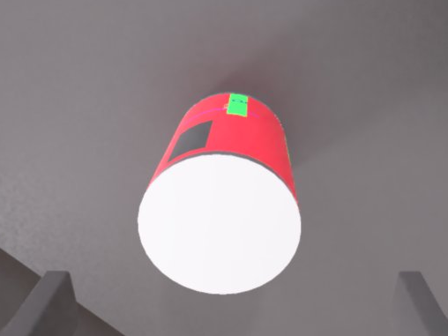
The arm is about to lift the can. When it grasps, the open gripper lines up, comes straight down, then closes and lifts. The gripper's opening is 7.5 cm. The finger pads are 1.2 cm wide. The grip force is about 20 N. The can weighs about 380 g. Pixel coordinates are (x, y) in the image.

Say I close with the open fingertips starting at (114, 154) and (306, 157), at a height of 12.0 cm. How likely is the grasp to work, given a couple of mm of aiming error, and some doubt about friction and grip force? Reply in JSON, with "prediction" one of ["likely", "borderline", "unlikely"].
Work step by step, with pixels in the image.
Way in: clear.
Between the pads: nothing. They close 1.0 cm short of it.
Answer: {"prediction": "unlikely"}
